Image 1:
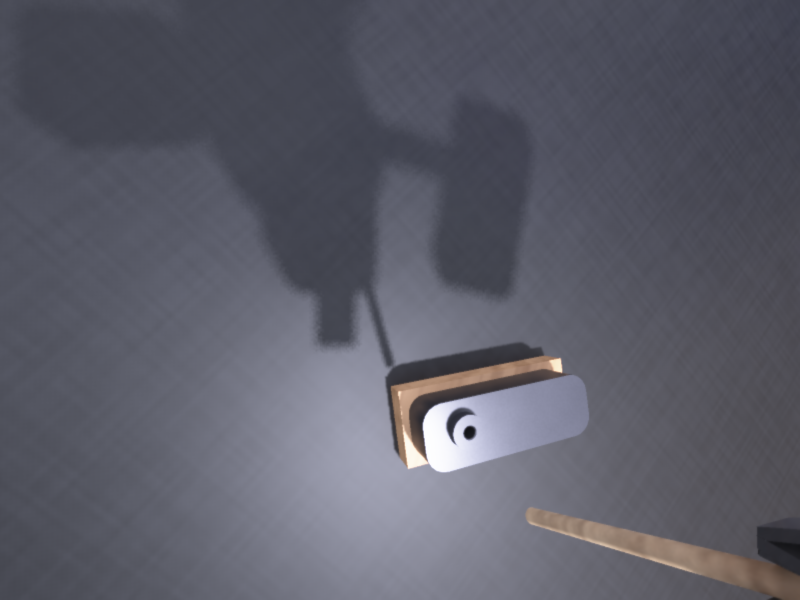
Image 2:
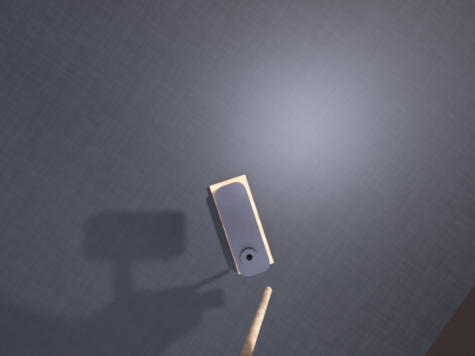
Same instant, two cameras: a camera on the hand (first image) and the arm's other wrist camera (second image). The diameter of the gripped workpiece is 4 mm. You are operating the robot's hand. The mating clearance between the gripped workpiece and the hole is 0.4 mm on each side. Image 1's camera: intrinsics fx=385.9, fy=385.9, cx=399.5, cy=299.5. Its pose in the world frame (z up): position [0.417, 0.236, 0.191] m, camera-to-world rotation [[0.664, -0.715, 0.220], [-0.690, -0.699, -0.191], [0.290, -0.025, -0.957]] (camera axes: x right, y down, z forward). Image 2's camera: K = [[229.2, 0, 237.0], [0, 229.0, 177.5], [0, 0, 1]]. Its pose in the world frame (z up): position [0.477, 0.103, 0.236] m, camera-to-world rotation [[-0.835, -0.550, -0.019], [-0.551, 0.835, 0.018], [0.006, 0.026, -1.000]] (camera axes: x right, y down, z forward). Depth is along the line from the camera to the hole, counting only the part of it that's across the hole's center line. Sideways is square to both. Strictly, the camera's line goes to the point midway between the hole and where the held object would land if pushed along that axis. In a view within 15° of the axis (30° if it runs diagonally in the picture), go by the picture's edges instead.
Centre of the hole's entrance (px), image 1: (469, 432)
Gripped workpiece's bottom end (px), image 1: (531, 515)
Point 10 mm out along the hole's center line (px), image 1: (482, 441)
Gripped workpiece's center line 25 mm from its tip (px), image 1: (601, 534)
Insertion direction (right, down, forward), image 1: [-0.29, 0.02, 0.96]
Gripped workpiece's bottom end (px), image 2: (268, 289)
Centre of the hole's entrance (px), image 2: (249, 257)
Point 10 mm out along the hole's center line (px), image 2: (250, 262)
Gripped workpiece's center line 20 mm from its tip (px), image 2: (261, 309)
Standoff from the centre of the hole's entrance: 44.1 mm
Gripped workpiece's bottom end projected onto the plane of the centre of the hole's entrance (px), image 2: (260, 261)
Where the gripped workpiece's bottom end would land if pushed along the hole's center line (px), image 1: (459, 456)

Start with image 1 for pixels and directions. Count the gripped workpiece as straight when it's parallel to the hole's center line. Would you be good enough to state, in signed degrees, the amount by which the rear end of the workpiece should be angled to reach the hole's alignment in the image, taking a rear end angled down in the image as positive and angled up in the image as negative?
+15°

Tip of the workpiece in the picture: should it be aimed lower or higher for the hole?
higher

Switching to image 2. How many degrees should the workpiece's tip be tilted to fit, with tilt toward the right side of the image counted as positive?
-19°

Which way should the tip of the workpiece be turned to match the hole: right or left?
Left
